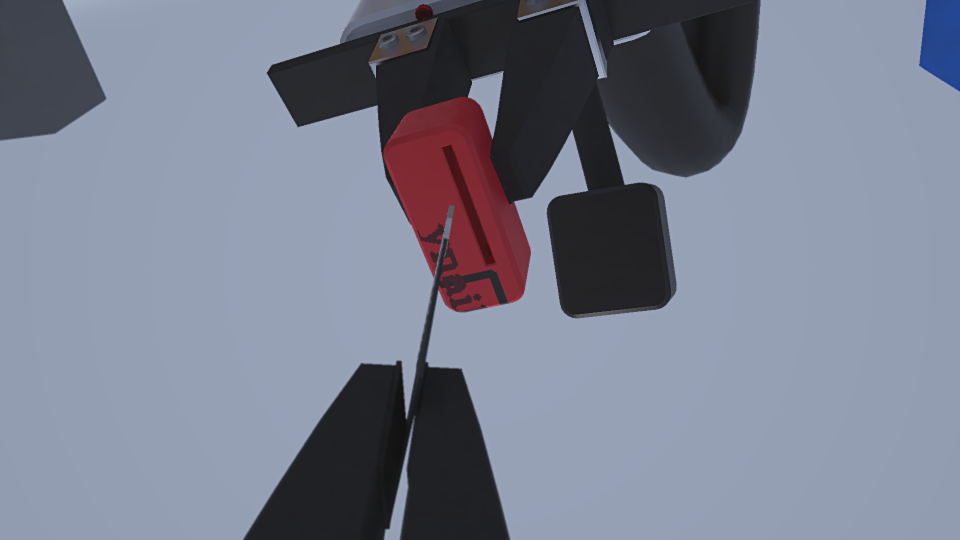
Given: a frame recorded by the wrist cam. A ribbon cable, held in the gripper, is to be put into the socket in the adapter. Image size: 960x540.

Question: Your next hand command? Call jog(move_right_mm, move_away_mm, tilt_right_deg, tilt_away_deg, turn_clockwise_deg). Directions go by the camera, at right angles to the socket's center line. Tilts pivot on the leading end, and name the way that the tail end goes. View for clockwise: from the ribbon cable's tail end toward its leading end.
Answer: jog(1.6, 2.1, -5, 0, -31)
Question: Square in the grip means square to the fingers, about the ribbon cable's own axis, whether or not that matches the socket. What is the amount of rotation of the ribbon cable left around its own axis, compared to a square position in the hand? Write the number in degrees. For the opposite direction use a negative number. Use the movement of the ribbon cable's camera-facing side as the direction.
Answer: -11
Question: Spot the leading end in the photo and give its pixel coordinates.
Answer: (437, 272)
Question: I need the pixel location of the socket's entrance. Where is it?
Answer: (469, 207)
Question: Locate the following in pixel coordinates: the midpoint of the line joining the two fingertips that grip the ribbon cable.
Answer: (414, 393)
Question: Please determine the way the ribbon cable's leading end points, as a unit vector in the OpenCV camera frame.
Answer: [0.06, -0.54, 0.84]
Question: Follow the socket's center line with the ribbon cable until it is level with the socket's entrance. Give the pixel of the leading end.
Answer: (464, 196)
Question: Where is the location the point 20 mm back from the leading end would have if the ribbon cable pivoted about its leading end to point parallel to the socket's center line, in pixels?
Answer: (411, 345)
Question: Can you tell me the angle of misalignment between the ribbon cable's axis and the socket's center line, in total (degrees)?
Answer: 5
